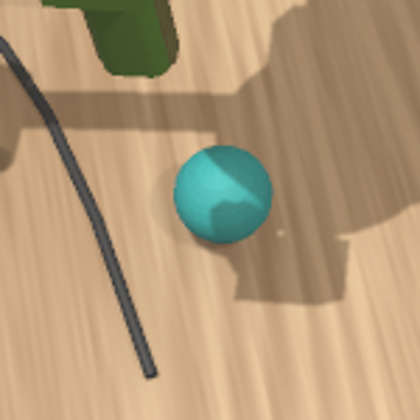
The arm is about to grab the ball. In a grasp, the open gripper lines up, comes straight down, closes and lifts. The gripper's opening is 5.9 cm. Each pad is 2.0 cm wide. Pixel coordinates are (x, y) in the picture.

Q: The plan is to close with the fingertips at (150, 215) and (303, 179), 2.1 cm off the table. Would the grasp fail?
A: No
